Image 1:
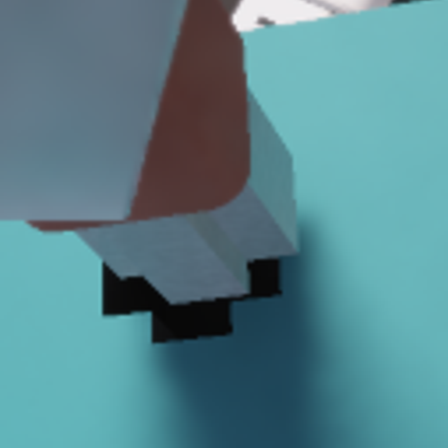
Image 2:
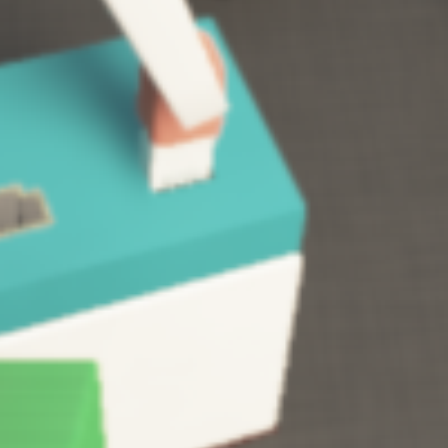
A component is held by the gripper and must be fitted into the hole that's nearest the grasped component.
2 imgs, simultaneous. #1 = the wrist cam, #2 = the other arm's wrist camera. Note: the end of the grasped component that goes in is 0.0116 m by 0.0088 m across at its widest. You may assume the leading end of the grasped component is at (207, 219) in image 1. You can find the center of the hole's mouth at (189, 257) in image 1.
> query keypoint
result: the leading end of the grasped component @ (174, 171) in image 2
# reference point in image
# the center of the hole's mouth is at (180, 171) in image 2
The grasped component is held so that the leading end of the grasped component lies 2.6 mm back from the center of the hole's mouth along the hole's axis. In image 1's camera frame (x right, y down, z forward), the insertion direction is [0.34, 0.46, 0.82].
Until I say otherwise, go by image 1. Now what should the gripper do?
Move the component 2.0 mm to the left and 1.4 mm toward the bottom of the picture. Then push it straight in.
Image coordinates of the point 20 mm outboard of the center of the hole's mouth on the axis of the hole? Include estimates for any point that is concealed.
(91, 137)
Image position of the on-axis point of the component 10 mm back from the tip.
(160, 160)
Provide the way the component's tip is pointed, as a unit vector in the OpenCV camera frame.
[0.36, 0.46, 0.81]
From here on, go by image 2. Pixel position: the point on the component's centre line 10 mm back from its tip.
(176, 138)
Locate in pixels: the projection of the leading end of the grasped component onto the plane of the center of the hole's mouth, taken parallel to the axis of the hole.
(173, 179)
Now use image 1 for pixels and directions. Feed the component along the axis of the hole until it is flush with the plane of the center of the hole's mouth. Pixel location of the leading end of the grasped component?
(218, 233)
